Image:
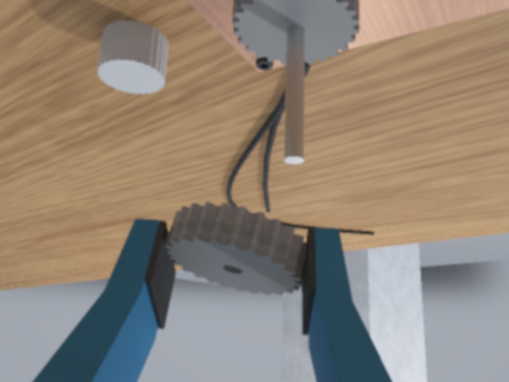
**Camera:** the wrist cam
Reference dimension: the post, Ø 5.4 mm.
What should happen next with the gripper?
Swing the held item's rear end 12° right and 10° farther from the camera, pivoting on its leading end. Move the held item 13.4 mm right and 6.5 mm closer to the camera. Then guide it straight on.
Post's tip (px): (294, 160)
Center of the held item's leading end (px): (242, 235)
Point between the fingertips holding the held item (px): (238, 250)
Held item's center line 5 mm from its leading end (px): (237, 252)
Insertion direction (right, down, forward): [0.02, -0.96, 0.28]

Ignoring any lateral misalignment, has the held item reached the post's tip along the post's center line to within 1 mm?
No
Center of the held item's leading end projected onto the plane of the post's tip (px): (245, 167)
